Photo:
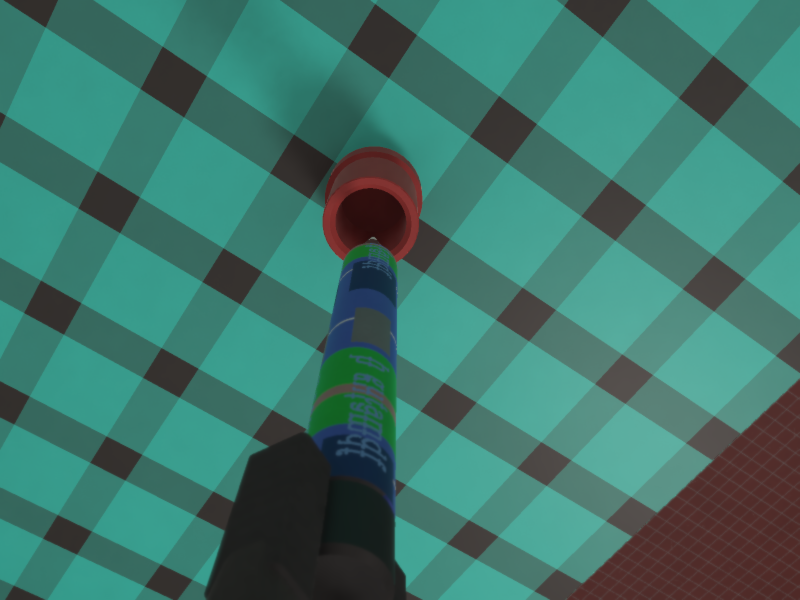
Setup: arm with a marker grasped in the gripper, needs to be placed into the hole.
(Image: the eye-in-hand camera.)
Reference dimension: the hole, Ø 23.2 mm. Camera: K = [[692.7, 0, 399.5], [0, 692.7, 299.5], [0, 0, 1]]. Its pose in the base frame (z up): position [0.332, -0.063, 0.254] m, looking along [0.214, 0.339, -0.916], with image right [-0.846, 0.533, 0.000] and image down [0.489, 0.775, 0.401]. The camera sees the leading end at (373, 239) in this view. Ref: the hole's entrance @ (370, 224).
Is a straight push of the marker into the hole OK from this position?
Yes. It's lined up and straight, so push it straight in.
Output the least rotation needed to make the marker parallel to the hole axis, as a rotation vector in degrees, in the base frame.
[0, 0, 0]
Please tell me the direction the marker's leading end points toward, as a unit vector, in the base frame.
[0.00, 0.00, -1.00]
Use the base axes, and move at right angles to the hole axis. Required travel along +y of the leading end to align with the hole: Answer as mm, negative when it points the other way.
-2.3
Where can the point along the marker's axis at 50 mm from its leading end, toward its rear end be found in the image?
(366, 304)
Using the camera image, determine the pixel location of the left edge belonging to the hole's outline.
(335, 220)
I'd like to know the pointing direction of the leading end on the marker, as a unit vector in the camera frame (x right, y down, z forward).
[0.00, -0.40, 0.92]
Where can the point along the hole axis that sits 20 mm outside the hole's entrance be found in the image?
(368, 244)
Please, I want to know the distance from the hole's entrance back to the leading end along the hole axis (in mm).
9.1 mm
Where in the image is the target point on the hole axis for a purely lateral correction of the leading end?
(369, 233)
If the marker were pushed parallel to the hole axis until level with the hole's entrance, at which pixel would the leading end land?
(374, 230)
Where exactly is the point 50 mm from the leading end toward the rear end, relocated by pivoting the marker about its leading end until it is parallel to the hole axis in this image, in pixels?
(366, 304)
